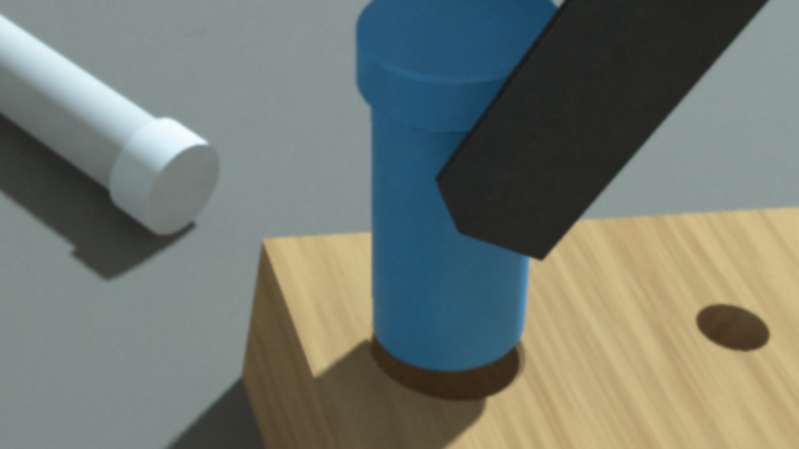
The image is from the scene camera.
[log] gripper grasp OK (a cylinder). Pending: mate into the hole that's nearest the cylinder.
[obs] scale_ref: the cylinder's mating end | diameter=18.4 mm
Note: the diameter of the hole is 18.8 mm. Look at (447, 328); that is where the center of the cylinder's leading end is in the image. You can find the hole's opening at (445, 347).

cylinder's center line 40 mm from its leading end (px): (457, 49)
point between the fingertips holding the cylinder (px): (448, 136)
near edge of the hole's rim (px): (433, 394)
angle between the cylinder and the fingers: 33°
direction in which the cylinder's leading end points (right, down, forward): [0.12, 0.70, 0.71]
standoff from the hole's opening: 4.7 mm
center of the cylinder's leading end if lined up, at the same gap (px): (453, 318)
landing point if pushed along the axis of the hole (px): (439, 357)

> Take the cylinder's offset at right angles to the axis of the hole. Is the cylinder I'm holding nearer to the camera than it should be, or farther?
It's nearer than it should be.

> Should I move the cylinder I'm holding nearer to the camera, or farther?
I should move it farther.

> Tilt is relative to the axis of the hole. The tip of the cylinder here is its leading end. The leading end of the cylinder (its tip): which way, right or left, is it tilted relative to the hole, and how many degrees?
Right, 9°

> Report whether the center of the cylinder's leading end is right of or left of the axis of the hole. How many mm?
left, 0.4 mm

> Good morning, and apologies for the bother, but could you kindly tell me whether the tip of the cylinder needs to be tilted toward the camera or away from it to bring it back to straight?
Toward
